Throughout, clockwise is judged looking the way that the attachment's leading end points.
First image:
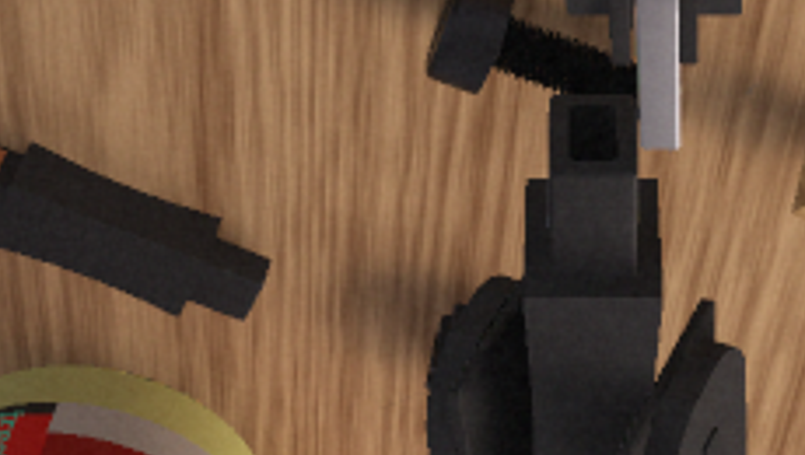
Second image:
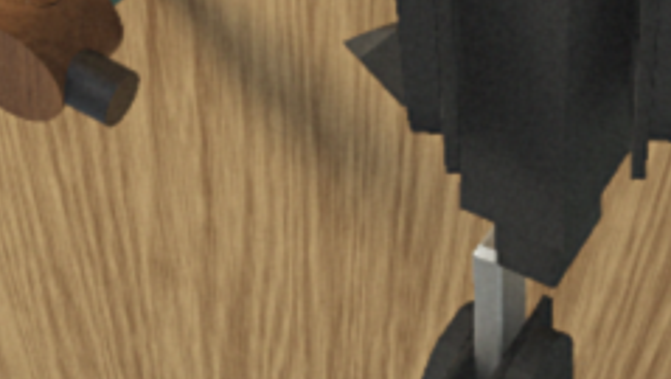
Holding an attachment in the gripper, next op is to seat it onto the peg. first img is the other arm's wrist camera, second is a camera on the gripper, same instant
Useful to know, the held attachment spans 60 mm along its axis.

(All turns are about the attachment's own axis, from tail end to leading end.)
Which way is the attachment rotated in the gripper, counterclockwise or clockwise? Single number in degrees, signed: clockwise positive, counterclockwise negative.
25.6
